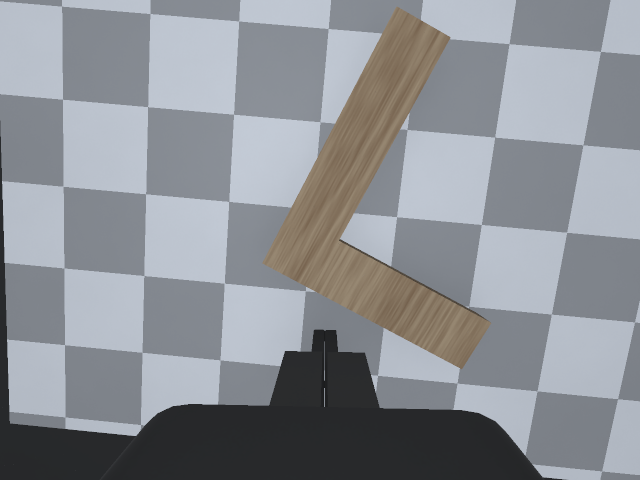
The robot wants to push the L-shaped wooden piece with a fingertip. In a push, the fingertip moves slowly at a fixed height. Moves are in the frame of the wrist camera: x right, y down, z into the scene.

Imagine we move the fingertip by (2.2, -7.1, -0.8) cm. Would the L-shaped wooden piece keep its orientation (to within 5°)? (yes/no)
yes

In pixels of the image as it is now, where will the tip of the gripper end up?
(368, 212)

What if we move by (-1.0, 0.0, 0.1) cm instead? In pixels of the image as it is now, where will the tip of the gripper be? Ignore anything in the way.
(306, 345)

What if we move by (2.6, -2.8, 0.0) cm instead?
(373, 295)

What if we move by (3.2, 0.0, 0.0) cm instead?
(385, 346)

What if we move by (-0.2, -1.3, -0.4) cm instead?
(321, 323)
